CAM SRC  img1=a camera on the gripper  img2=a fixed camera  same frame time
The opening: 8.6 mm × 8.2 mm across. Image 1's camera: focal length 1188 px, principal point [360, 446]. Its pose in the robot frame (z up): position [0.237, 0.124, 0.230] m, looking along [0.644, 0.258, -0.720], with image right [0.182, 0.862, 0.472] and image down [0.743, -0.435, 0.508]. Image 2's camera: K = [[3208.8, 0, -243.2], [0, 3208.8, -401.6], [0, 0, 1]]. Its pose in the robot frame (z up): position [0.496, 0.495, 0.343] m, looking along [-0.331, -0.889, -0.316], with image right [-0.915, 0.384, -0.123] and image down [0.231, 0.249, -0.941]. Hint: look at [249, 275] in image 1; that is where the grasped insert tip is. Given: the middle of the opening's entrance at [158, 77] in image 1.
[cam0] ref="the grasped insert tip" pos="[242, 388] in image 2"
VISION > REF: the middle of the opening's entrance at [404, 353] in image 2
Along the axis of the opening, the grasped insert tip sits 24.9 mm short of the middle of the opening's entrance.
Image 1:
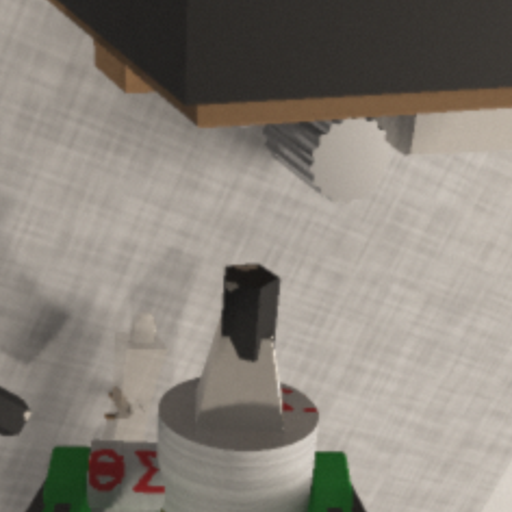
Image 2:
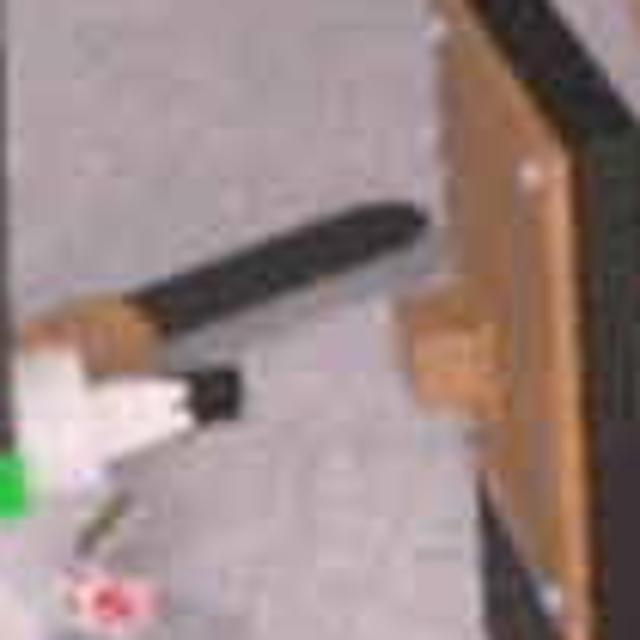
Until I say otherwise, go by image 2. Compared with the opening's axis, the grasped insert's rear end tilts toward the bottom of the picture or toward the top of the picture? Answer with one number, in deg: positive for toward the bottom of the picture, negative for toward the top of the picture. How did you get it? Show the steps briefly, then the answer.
Tip at [242, 388]
30 mm back along its center line: [24, 430]
If it were straight, that would be at [23, 421]
The difference has a component of 8.4 px toward the bottom of the picture
At about 7.7 px/mm, that's 8.4 / 7.7 = 1.1 mm
Its rear end leans asin(1.1 / 30) = 2° that way, so its tip points toward the top of the picture
Final answer: 2
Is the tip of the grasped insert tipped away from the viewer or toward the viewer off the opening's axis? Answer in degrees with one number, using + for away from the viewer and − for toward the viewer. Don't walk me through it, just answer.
-2
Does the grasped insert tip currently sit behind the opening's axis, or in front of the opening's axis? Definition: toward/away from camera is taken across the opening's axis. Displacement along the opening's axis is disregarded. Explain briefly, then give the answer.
Image 2: tip at [242, 388], opening at [404, 353]
Image 1: tip at [249, 275], opening at [158, 77]
Let g be the gap along the axis, d the offset away from image 2's camera, and s the offset downward in image 2
s ≈ 1.3 mm
In image 2 it looks 22.1 mm out along the axis: 0.98 g + 0.19 d = 22.1
In image 1 it looks 12.1 mm across the axis (right is positive): -0.97 d + 0.22 s = 12.1
Solving: g = 24.9 mm, d = -12.2 mm
Final answer: in front
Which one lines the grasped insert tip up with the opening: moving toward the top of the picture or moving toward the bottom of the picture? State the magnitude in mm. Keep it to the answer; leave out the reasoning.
up, 1.3 mm
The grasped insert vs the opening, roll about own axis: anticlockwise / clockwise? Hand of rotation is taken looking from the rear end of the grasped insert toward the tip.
anticlockwise
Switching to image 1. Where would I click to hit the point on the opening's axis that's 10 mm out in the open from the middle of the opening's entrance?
[157, 157]
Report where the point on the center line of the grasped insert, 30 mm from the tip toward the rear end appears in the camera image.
[235, 459]
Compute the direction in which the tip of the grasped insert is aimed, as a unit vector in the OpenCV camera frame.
[0.12, -0.82, -0.56]
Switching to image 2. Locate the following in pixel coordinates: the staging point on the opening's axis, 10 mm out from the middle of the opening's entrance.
[334, 364]
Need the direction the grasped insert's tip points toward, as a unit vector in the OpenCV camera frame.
[0.98, -0.18, 0.02]
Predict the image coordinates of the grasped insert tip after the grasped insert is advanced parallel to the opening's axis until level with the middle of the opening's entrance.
[424, 360]
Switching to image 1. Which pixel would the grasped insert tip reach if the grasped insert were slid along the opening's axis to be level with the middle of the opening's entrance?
[259, 86]
